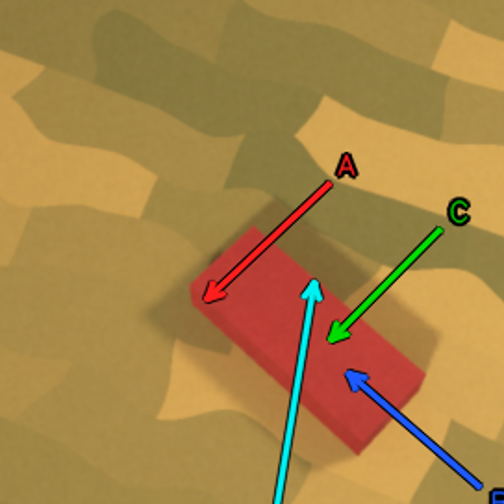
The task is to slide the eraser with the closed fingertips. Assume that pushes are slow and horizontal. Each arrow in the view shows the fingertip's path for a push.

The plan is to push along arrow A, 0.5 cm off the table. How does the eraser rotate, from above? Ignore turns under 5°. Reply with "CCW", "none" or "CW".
CCW
